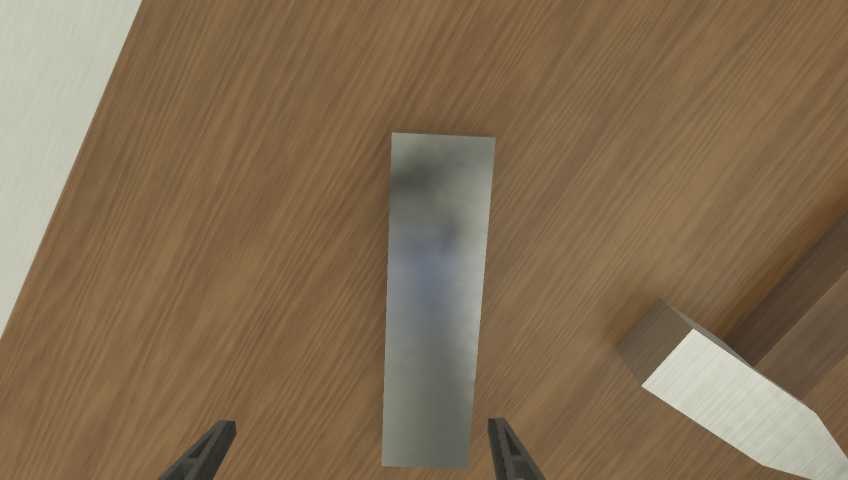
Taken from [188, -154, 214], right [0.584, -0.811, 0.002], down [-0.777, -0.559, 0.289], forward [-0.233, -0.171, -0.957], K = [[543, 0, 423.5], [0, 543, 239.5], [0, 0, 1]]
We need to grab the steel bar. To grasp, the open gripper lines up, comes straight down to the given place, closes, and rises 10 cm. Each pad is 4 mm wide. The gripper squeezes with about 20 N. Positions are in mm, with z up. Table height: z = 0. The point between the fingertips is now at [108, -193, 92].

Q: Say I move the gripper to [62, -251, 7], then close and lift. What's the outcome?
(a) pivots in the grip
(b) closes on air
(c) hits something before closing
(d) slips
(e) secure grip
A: a

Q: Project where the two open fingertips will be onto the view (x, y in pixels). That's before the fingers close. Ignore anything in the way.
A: [358, 446] and [504, 444]

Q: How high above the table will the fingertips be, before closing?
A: 7 mm
